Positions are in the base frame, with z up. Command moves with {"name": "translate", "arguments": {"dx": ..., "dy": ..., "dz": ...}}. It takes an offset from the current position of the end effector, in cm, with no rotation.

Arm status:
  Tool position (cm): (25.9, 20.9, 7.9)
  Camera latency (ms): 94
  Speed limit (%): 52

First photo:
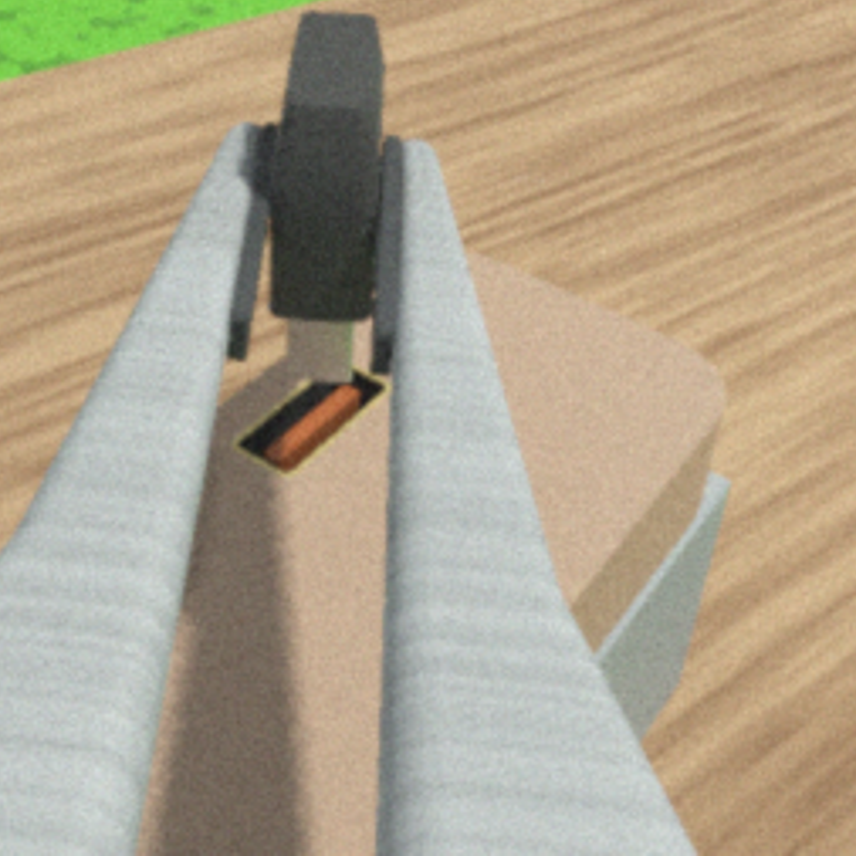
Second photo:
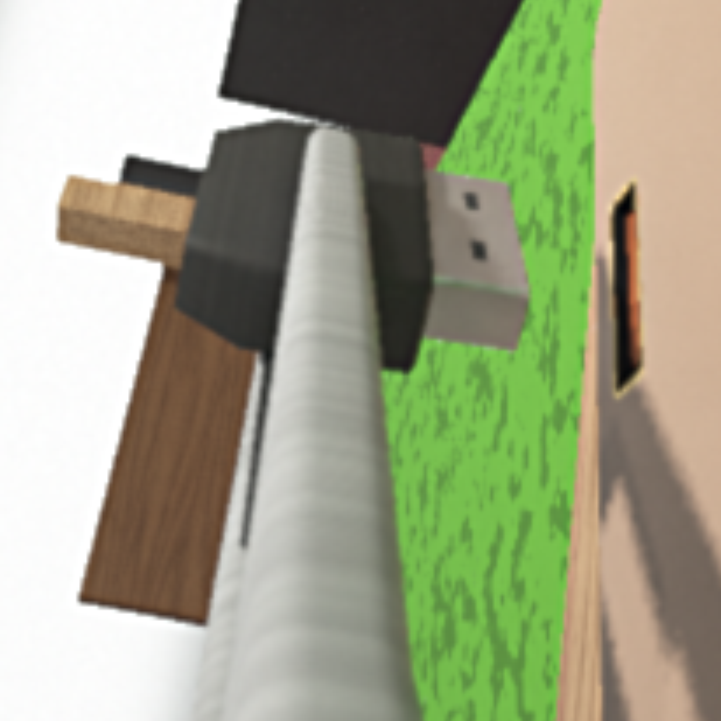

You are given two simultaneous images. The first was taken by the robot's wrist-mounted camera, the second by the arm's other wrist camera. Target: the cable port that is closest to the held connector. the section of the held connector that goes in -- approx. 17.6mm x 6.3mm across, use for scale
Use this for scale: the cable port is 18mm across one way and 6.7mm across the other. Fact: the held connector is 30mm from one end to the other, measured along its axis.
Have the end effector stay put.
{"name": "translate", "arguments": {"dx": 0.0, "dy": 0.0, "dz": 0.0}}
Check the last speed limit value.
52%
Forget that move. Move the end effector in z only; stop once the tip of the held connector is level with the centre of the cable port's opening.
{"name": "translate", "arguments": {"dx": 0.0, "dy": 0.0, "dz": -1.1}}
